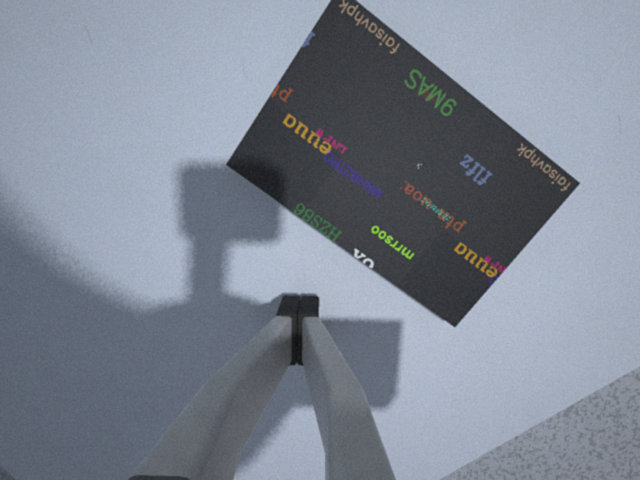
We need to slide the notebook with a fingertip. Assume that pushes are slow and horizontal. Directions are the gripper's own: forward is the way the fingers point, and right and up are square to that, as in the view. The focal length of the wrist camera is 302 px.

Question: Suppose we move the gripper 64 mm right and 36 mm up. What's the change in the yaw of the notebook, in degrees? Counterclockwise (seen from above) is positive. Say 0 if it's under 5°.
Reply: 25

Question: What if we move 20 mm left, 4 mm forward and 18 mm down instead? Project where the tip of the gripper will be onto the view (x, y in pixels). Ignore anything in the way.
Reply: (264, 345)

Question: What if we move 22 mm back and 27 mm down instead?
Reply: (296, 395)

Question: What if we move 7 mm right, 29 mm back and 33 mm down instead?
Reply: (311, 419)
